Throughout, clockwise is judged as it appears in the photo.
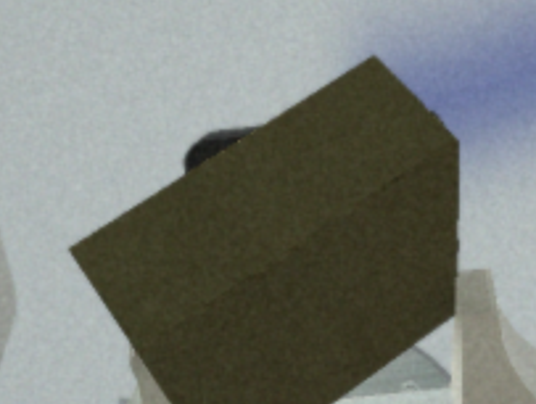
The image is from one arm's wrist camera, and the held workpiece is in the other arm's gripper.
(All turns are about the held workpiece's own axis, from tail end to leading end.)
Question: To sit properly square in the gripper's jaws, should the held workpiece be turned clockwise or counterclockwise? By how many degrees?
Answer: 31° clockwise

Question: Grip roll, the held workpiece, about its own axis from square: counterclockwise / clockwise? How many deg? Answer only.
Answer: 31° counterclockwise
